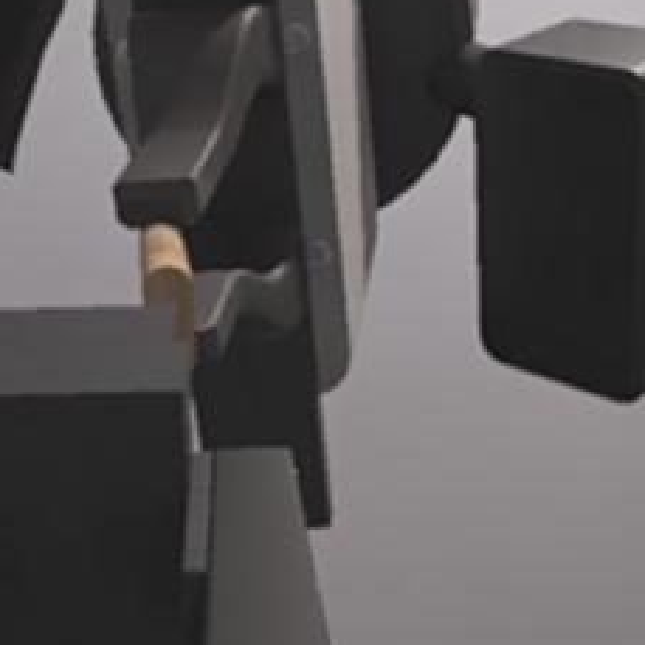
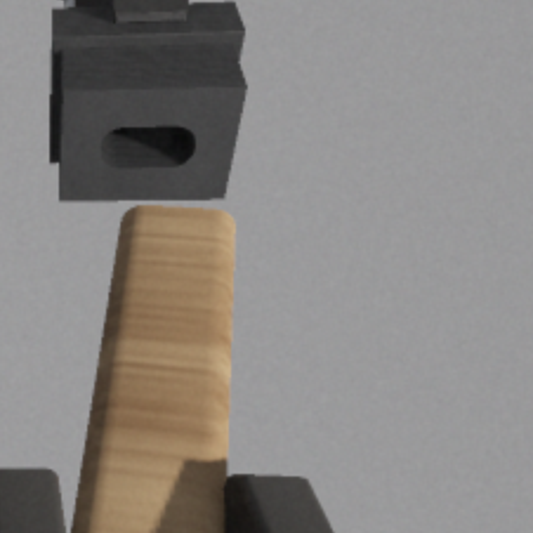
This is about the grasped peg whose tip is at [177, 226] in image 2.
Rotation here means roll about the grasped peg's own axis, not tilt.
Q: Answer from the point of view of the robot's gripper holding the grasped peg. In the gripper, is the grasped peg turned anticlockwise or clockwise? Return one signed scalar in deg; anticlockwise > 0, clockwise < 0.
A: +7

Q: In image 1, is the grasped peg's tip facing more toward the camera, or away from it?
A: toward

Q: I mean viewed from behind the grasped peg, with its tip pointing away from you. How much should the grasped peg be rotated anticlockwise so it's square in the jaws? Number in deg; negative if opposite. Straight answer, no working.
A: -7

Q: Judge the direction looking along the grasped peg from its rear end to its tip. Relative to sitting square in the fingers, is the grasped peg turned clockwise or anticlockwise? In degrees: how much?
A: 7° anticlockwise
